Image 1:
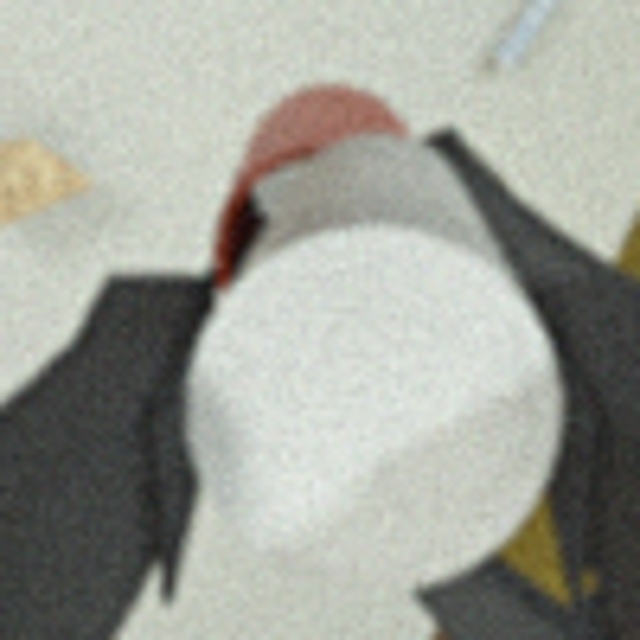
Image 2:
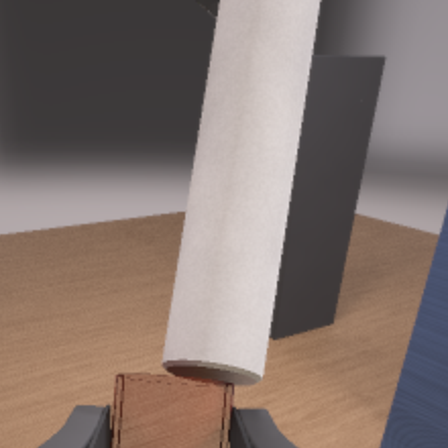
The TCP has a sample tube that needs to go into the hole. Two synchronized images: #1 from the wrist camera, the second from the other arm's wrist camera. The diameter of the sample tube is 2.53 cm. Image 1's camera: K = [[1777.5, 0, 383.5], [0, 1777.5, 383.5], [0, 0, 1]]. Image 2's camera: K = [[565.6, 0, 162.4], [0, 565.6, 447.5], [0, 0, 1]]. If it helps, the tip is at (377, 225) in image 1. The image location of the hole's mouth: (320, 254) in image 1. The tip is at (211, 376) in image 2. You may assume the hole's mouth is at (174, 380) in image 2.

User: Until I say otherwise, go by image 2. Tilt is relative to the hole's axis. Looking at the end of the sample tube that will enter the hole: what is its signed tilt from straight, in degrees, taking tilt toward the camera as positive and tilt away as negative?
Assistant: 5°

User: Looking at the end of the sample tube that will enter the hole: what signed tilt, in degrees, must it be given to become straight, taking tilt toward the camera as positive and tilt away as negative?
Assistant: -5°

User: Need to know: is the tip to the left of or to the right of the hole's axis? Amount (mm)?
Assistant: right, 8.9 mm

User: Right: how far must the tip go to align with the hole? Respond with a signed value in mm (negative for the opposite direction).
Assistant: -8.9

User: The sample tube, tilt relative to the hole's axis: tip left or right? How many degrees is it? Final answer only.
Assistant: left, 4 degrees

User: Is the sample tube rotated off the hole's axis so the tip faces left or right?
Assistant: left
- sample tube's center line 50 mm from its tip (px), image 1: (376, 271)
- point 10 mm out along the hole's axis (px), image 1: (318, 271)
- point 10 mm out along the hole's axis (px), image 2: (178, 340)
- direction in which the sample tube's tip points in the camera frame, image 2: [-0.16, 0.99, -0.04]
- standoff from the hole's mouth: 1.5 mm
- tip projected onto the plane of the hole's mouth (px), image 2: (210, 382)
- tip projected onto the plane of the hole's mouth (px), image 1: (377, 222)
